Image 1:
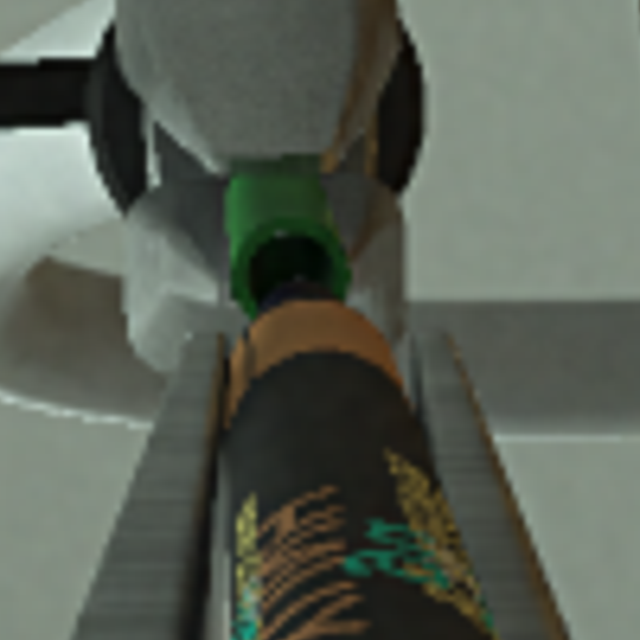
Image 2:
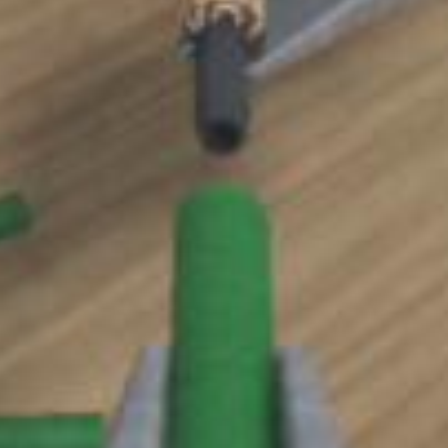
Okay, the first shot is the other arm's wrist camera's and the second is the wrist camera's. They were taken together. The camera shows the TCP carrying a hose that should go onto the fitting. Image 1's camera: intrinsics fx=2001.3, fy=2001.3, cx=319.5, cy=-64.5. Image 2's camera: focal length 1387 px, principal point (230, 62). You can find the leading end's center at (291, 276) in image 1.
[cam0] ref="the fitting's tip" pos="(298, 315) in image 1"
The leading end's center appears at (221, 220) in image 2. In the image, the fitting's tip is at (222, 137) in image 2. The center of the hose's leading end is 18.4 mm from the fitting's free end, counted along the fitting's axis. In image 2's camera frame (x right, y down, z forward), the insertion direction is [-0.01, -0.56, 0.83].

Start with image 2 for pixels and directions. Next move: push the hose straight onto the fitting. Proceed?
Yes. It's lined up and straight, so guide it straight on.
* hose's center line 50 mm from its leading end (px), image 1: (275, 200)
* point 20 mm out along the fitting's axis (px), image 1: (291, 275)
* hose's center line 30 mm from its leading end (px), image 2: (222, 389)
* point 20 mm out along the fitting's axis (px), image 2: (223, 228)
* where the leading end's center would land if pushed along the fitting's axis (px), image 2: (221, 136)
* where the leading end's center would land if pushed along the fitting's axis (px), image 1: (298, 314)
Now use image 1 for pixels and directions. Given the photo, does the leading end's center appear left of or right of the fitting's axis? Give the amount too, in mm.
left, 0.1 mm
